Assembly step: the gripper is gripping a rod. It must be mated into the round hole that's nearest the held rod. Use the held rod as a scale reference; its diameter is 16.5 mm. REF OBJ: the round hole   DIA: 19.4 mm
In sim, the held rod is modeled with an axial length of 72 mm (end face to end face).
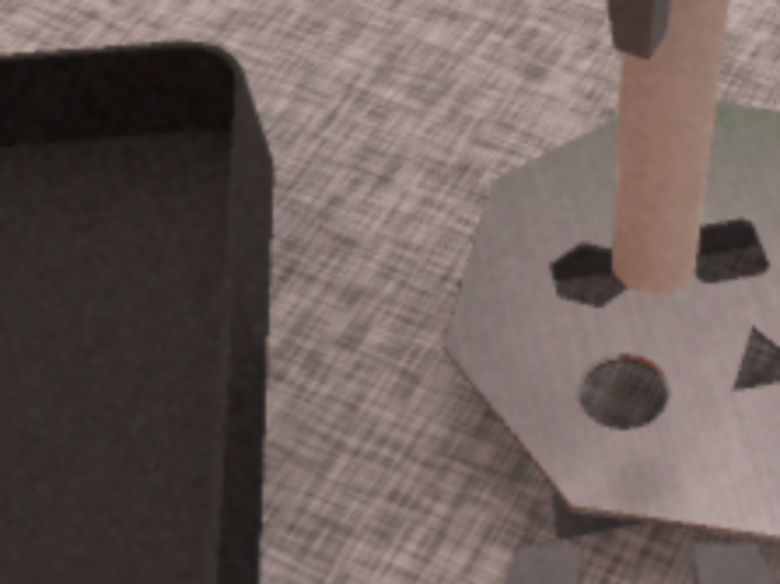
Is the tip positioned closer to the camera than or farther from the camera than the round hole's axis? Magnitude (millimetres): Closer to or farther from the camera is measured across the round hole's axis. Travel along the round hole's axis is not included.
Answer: 0.3 mm closer
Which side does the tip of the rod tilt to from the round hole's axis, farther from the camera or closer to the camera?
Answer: Closer
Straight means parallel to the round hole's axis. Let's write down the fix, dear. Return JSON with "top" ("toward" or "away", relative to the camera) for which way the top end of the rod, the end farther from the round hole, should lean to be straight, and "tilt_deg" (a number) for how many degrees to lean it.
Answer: {"top": "toward", "tilt_deg": 4}
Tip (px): (653, 263)
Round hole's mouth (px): (623, 390)
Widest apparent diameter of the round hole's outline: 84 px
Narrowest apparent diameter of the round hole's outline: 69 px
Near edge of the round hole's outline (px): (622, 426)
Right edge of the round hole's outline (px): (666, 392)
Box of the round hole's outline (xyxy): [581, 356, 665, 426]
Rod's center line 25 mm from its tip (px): (662, 164)
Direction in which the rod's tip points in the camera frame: [-0.05, 0.59, 0.81]
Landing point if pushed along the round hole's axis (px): (648, 392)
